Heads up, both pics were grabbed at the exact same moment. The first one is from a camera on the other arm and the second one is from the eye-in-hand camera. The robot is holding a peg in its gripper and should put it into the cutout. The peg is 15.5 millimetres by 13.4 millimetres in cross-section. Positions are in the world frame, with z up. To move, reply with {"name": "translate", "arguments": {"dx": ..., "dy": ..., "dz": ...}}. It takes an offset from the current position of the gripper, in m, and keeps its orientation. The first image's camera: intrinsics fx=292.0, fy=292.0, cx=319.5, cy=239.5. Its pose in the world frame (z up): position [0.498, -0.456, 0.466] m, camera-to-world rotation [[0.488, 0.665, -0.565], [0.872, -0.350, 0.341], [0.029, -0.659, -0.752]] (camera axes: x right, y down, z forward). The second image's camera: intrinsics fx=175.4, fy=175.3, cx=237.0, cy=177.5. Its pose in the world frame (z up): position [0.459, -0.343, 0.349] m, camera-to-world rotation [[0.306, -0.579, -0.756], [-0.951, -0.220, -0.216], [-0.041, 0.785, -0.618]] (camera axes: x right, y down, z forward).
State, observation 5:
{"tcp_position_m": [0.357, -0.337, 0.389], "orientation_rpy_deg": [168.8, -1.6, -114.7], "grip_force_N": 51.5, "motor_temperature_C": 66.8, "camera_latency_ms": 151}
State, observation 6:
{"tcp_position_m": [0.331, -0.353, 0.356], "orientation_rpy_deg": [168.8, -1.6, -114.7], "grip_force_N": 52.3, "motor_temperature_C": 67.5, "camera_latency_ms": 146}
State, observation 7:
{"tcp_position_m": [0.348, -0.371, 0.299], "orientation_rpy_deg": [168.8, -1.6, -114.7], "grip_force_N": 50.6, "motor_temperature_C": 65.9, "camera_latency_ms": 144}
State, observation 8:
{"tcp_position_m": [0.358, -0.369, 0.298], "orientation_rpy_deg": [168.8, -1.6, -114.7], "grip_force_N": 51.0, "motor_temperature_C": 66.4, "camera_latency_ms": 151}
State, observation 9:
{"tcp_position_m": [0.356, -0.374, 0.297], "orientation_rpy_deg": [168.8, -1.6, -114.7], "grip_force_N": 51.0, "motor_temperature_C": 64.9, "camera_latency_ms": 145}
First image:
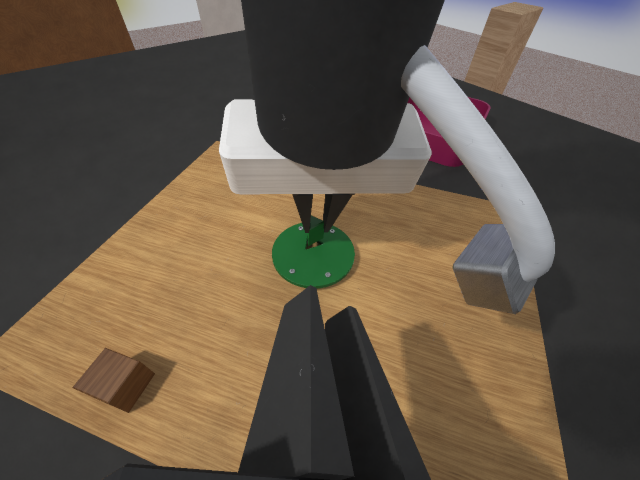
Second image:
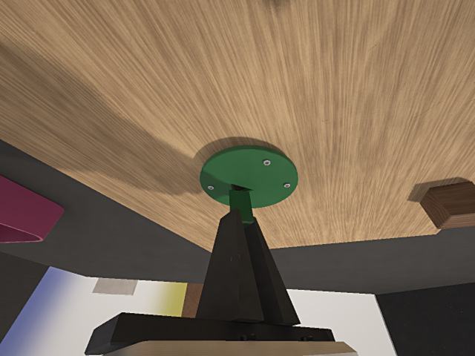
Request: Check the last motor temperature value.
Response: 64.9 C

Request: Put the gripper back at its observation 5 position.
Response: {"name": "translate", "arguments": {"dx": 0.001, "dy": 0.037, "dz": 0.092}}
